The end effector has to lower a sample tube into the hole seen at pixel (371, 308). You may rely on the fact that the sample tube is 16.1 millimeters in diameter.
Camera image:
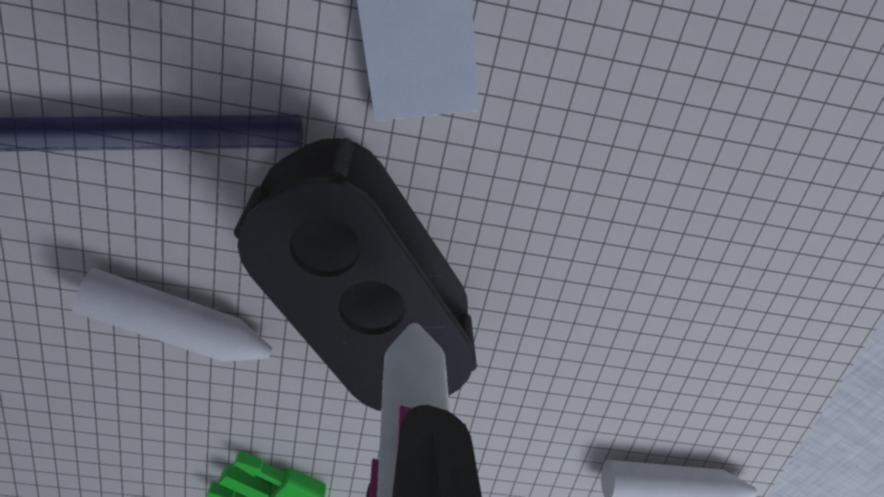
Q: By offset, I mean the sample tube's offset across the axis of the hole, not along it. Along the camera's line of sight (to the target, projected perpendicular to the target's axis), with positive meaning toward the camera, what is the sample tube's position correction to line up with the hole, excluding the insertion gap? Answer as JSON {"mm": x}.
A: {"mm": -5.7}

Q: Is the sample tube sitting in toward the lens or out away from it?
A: in

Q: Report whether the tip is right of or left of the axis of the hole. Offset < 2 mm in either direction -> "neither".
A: Right

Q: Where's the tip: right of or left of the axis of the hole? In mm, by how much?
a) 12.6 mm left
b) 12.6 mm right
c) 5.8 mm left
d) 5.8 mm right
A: b

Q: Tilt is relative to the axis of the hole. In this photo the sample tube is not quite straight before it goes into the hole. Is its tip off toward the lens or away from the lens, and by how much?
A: Away from the lens, 2°

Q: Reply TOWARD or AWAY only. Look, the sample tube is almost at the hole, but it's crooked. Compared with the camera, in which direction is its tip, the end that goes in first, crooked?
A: AWAY

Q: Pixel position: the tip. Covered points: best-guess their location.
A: [414, 329]

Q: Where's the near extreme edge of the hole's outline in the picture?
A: [372, 281]

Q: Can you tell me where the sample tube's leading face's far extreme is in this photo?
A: [413, 334]

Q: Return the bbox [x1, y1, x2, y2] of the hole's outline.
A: [338, 281, 404, 334]

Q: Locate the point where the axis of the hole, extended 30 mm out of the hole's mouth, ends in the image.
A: [365, 374]

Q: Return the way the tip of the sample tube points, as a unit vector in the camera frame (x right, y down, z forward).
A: [-0.05, -0.47, 0.88]

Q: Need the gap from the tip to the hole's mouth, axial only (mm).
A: 16.7

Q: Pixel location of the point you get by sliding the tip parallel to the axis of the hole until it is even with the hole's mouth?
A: [414, 295]

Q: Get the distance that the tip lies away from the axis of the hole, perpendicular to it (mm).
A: 13.9

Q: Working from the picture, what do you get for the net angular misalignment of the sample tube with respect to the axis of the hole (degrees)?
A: 2
